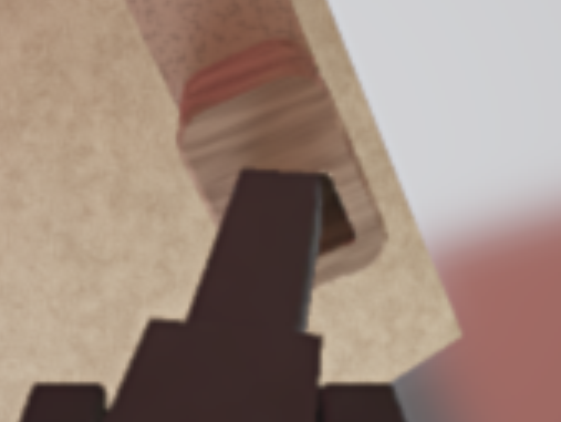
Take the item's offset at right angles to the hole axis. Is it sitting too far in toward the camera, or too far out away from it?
Too far in toward the camera
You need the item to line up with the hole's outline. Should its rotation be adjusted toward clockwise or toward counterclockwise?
It should be adjusted toward counterclockwise.
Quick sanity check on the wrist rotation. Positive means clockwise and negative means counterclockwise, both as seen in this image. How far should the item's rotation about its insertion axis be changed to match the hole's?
-24°
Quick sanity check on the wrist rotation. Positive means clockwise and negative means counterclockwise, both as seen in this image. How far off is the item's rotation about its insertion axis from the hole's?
24°
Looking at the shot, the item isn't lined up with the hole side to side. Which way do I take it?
Right
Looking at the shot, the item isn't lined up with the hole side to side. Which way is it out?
Left
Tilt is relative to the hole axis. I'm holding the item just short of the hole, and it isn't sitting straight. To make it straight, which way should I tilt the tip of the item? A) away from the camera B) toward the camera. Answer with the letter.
A
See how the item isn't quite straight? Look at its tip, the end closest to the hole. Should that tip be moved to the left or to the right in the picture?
Left
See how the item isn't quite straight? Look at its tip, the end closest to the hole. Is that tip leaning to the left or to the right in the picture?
Right
